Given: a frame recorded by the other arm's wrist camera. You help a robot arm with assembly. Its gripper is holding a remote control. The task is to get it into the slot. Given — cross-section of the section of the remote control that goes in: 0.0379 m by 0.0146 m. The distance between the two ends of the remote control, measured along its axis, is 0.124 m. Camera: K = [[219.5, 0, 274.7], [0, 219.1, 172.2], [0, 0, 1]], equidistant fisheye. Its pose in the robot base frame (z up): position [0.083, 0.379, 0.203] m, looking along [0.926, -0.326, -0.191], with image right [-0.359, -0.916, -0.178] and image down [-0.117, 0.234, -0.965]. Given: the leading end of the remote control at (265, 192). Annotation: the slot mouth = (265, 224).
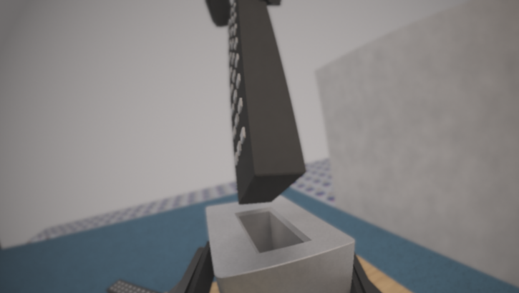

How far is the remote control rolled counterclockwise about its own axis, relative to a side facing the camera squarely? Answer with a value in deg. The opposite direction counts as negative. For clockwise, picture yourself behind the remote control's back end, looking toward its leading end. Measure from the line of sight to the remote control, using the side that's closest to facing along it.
+15.1
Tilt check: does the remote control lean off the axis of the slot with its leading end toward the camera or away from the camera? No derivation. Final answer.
toward
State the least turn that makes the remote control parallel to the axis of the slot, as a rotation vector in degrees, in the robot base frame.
[-6, -26, -3]
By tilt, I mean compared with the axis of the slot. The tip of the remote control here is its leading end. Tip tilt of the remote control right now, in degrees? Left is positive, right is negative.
-2.4°
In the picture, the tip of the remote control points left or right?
right
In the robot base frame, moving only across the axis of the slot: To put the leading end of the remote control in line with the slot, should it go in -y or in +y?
-y
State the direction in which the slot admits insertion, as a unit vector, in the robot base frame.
[0.00, 0.11, -0.99]
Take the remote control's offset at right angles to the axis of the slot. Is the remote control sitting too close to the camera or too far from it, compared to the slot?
Too close
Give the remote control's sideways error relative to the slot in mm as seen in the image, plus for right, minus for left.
+1 mm
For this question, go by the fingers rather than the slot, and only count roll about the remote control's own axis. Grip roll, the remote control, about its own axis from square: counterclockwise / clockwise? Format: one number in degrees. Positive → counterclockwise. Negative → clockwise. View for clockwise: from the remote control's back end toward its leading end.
-33.6
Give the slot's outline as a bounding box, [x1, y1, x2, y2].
[237, 208, 305, 250]
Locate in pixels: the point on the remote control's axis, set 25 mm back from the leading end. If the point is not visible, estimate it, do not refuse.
(257, 129)
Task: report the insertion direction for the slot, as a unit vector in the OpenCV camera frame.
[0.08, 0.98, 0.16]
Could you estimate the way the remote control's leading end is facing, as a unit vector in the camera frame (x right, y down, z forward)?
[0.14, 0.94, -0.31]
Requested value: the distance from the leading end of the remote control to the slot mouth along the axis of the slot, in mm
15
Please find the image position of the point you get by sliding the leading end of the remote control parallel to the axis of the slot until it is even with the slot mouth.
(269, 231)
